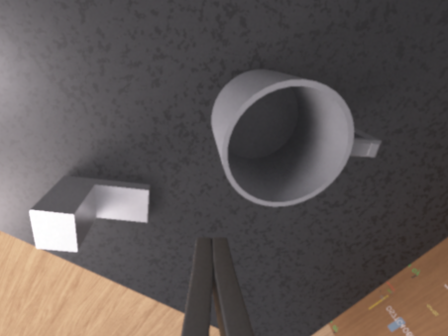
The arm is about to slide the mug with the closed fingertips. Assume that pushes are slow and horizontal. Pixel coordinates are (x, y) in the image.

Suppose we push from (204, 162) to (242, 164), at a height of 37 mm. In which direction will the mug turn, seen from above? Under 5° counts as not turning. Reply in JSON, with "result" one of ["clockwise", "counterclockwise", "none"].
{"result": "counterclockwise"}
